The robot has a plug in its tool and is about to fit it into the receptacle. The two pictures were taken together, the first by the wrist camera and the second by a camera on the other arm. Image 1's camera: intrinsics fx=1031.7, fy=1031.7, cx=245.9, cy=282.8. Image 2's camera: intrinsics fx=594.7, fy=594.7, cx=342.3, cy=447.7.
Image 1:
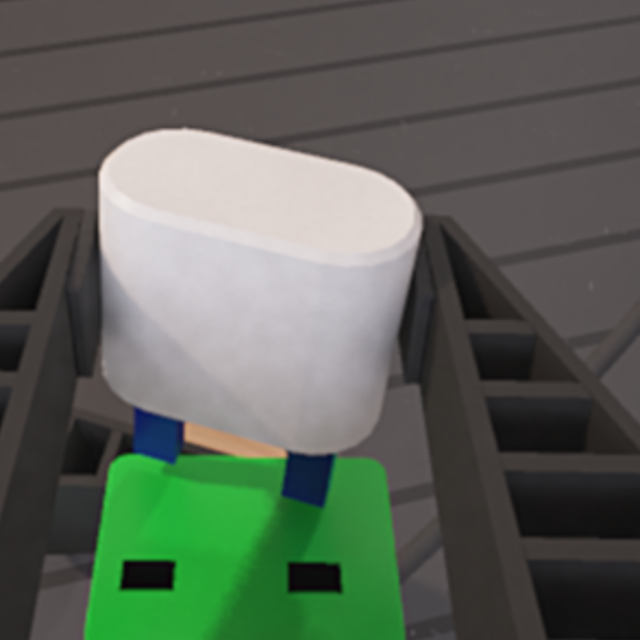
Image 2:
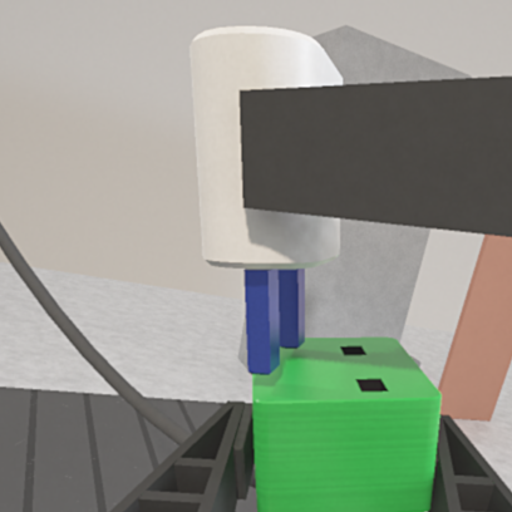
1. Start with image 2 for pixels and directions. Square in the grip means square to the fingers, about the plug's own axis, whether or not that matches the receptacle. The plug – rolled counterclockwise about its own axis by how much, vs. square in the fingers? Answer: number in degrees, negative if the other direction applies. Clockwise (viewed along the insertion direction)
-16

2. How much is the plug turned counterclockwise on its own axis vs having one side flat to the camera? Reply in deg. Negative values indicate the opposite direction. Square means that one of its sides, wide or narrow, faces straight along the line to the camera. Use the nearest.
-14
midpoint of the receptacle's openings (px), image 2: (361, 366)

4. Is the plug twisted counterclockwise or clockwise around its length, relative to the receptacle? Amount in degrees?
clockwise, 16 degrees

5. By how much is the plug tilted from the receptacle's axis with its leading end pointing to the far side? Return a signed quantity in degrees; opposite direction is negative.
-4

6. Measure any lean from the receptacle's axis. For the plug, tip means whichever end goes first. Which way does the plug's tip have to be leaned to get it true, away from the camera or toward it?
Away
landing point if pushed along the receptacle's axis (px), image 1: (231, 482)
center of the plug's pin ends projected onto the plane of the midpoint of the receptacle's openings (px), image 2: (280, 368)
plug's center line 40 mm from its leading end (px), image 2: (275, 120)
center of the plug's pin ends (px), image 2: (279, 357)

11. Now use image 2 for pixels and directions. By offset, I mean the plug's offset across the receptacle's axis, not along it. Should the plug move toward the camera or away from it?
away
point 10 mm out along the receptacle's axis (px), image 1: (230, 528)
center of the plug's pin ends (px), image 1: (231, 472)
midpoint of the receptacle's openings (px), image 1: (231, 576)
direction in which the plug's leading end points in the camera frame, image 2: [-0.02, 0.93, 0.36]

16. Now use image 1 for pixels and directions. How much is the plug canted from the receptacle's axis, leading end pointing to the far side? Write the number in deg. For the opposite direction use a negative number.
0
